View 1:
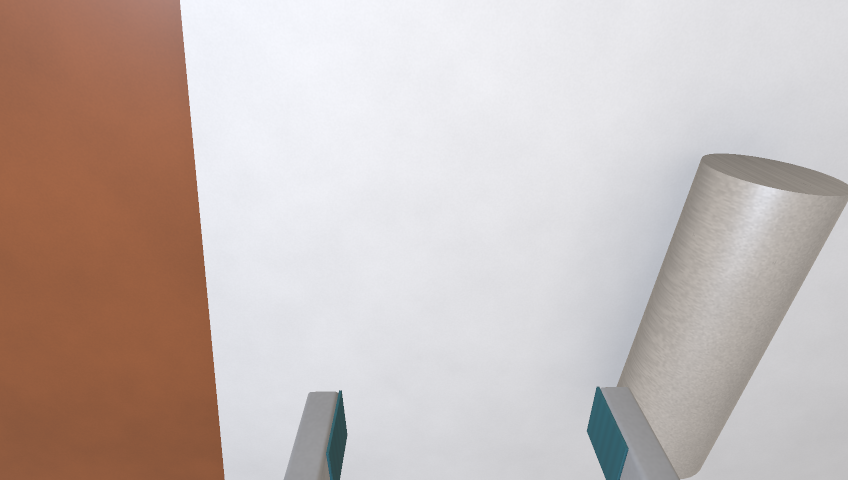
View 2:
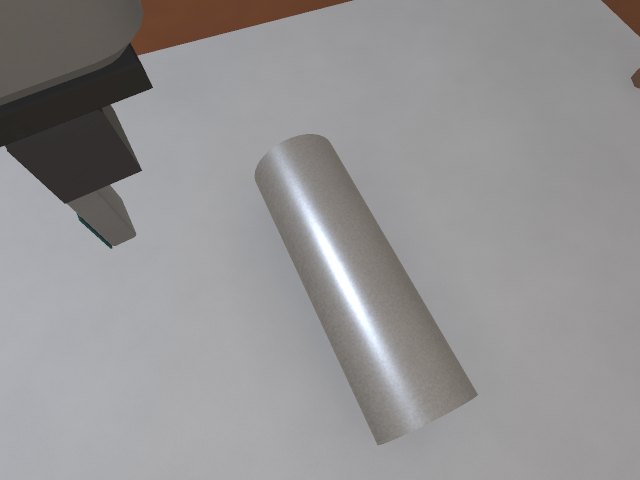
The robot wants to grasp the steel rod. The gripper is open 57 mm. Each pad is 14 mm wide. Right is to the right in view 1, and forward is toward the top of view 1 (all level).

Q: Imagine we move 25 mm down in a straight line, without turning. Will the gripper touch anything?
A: No
